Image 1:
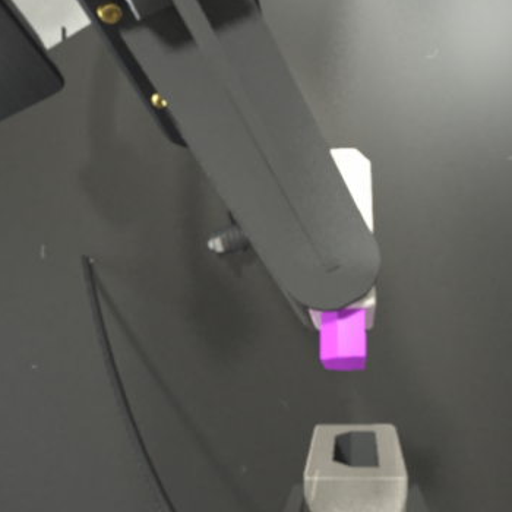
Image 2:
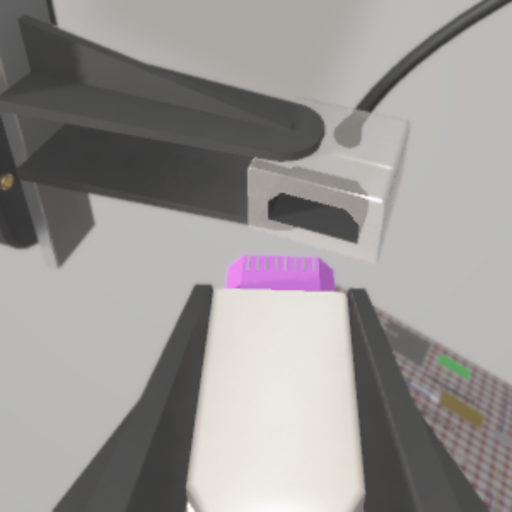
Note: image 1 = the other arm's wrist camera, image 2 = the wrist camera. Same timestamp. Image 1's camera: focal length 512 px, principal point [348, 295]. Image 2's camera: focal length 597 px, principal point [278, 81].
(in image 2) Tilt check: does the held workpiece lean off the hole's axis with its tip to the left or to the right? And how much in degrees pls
Left, 18 degrees
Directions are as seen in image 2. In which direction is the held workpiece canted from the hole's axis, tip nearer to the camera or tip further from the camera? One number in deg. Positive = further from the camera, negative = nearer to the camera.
6
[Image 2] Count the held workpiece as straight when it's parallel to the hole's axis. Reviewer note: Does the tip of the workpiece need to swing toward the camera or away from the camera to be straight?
The tip needs to swing 6° toward the camera.
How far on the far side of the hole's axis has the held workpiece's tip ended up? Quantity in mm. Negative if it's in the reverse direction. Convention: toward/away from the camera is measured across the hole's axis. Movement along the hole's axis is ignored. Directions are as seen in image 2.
-2.2
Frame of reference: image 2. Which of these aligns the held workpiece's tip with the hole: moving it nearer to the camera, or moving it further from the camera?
Further
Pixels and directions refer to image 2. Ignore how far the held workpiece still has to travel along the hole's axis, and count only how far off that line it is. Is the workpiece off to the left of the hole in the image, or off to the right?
It's off to the left.
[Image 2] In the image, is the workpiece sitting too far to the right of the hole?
No
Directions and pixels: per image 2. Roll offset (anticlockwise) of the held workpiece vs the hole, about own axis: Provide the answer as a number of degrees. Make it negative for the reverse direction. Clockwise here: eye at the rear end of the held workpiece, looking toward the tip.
0
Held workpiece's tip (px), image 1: [344, 364]
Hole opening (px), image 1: [355, 447]
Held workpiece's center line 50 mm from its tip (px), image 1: [340, 169]
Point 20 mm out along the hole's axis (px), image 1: [354, 363]
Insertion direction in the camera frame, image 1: [0.01, 1.00, 0.07]
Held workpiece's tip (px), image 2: [280, 270]
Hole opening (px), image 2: [312, 216]
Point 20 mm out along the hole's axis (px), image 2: [284, 279]
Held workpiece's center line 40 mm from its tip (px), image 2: [275, 472]
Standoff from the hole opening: 20.0 mm
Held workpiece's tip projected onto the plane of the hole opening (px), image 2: [309, 207]
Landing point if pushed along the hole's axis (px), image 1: [344, 448]
